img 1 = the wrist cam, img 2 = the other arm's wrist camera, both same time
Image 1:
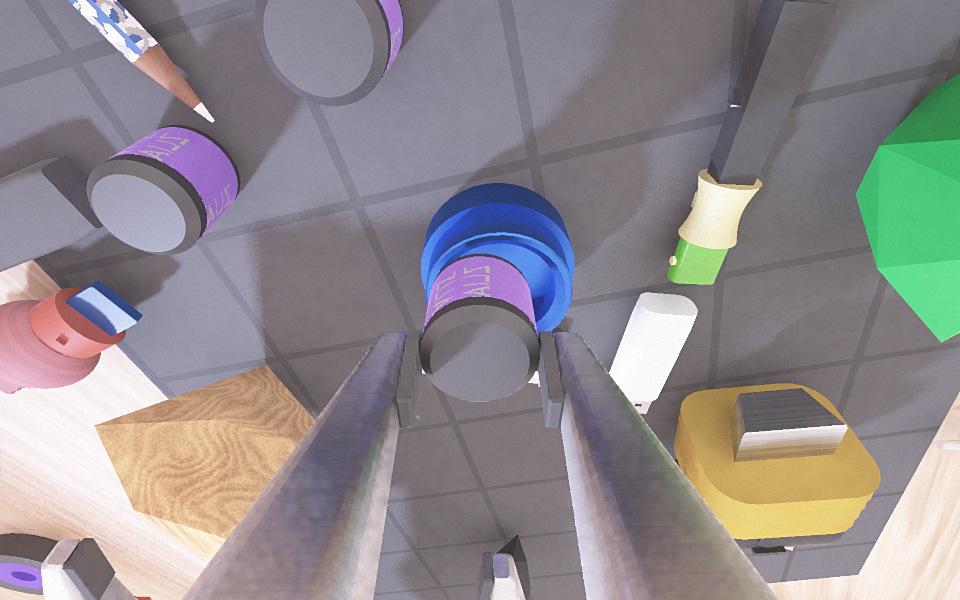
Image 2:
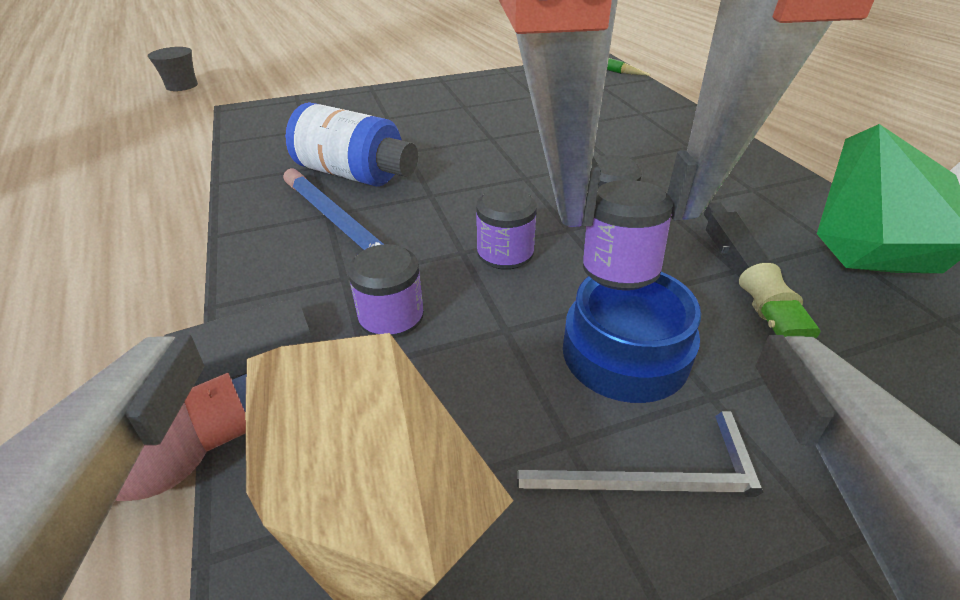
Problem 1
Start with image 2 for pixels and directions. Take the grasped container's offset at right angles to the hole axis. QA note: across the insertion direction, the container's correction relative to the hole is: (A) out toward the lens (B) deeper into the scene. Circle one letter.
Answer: A

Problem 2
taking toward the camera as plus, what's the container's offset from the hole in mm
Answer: -3.2 mm

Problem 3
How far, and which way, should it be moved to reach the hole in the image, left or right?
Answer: 6.2 mm right

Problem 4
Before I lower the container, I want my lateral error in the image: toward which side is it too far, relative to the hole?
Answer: The left.

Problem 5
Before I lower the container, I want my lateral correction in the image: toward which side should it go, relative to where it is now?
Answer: The right.

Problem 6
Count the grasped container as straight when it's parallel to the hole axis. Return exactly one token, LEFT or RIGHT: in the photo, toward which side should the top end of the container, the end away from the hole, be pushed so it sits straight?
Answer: RIGHT

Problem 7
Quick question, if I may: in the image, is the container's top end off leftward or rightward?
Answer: It is off 4° leftward.

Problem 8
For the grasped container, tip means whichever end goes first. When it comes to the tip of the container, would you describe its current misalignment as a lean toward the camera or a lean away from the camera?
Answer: Toward

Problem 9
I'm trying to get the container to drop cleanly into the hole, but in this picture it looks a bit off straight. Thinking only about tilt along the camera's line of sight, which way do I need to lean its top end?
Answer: Toward the camera

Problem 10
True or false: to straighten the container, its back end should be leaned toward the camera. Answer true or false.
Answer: true
